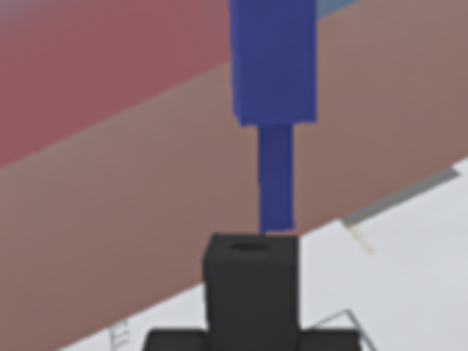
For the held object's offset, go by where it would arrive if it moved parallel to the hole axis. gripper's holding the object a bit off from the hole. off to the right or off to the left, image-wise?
to the right
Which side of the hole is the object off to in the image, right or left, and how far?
Right, 3.0 mm
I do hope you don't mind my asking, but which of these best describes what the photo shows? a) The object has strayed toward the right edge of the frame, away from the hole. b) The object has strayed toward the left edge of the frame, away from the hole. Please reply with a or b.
a
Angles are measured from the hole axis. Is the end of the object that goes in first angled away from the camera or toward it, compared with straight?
toward
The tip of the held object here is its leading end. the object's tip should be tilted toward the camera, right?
no
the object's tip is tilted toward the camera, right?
yes
